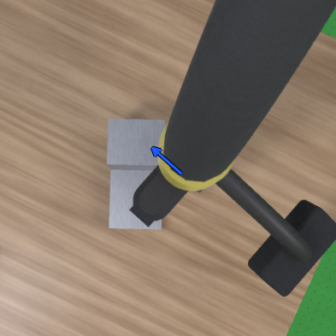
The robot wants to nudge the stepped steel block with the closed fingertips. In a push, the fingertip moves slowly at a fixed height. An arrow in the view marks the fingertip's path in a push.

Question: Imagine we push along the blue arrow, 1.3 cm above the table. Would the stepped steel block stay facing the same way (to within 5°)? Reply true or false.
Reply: false
